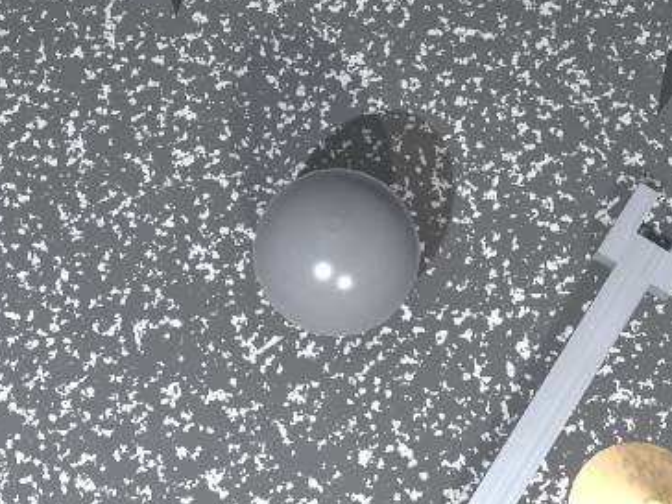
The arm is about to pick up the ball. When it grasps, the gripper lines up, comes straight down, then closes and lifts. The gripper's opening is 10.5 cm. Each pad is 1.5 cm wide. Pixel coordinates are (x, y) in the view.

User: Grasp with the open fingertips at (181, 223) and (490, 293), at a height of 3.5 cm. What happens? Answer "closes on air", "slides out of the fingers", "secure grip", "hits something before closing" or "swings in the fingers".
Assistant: secure grip
